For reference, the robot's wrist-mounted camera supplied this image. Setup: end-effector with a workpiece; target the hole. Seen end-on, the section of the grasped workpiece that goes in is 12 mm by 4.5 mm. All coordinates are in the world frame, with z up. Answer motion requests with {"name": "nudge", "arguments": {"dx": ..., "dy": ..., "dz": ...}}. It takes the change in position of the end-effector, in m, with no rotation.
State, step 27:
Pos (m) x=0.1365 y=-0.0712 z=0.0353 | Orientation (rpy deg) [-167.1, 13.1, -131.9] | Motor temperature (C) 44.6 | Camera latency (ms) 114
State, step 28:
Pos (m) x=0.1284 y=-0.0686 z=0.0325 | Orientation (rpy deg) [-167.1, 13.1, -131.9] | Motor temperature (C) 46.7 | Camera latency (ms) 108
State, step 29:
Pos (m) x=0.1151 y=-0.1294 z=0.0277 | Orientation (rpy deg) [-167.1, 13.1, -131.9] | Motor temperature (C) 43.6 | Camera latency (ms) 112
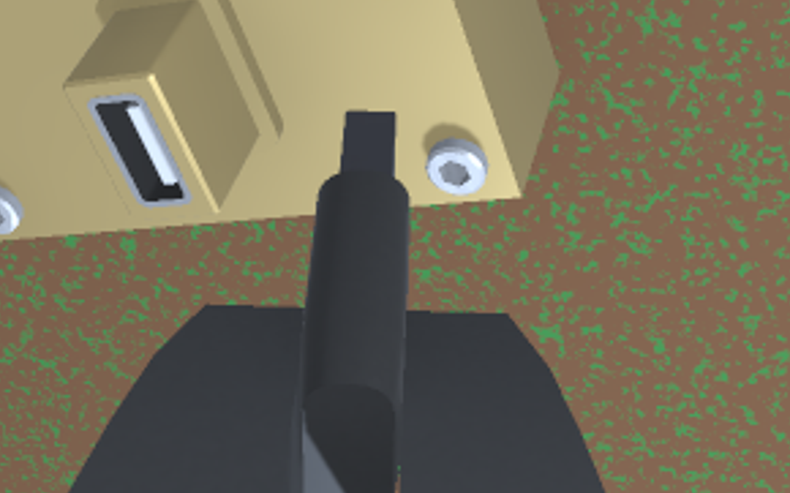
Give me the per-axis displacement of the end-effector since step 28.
x=-0.0133 y=-0.0608 z=-0.0048
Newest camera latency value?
112 ms
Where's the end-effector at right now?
x=0.1151 y=-0.1294 z=0.0277
